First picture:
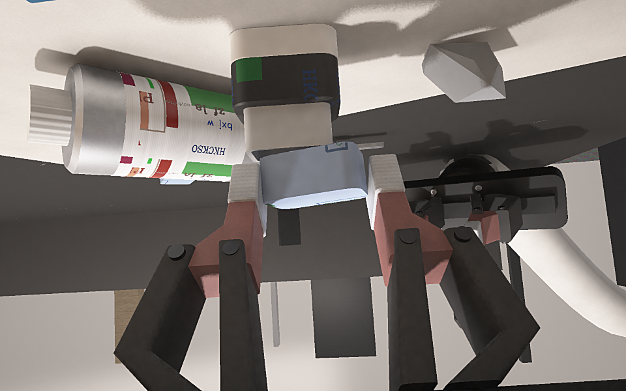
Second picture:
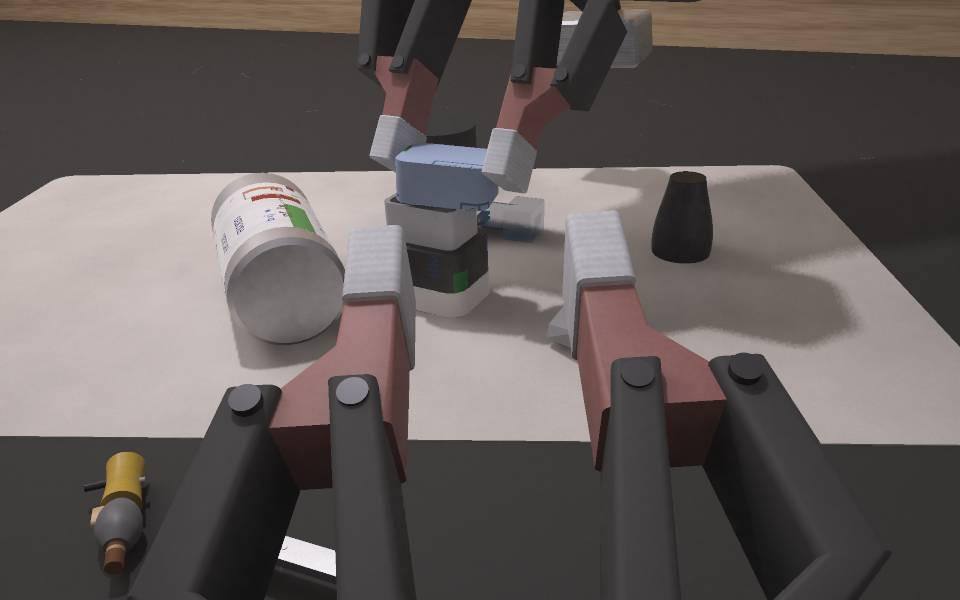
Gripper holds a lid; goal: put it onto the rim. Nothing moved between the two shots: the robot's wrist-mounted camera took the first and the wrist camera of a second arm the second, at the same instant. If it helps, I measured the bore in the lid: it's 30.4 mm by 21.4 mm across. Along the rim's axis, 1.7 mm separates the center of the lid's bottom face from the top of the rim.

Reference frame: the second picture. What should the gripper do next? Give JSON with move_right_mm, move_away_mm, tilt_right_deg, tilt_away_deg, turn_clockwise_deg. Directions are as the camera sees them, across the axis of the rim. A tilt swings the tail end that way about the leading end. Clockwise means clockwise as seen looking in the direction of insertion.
{"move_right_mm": -6.7, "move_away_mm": 3.9, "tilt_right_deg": -4, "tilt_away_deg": -1, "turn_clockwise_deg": 15}
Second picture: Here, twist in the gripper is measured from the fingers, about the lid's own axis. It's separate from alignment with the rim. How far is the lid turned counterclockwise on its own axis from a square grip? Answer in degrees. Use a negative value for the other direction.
14.8
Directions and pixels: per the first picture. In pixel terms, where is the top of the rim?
(290, 154)
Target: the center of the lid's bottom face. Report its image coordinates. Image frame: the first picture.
(312, 157)
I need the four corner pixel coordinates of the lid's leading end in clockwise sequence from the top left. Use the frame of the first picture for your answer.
(254, 157), (353, 139), (364, 157), (280, 171)
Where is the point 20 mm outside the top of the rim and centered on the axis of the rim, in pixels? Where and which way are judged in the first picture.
(294, 209)
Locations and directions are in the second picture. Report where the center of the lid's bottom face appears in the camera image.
(448, 196)
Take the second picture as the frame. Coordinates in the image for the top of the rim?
(430, 198)
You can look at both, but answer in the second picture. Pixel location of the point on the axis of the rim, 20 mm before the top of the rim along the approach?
(426, 145)
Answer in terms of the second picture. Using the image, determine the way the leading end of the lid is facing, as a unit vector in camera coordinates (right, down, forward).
[-0.03, 0.89, 0.45]
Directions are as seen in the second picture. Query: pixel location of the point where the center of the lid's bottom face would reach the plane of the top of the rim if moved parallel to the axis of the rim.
(448, 200)
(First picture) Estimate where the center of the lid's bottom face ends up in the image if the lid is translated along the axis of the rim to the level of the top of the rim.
(312, 152)
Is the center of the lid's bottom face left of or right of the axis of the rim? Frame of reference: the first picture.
right
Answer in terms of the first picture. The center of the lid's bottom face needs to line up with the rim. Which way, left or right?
left
